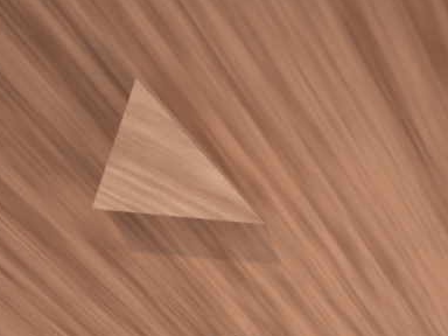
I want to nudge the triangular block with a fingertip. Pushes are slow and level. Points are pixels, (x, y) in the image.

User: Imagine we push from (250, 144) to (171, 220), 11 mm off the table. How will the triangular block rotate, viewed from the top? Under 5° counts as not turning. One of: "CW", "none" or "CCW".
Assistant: CW
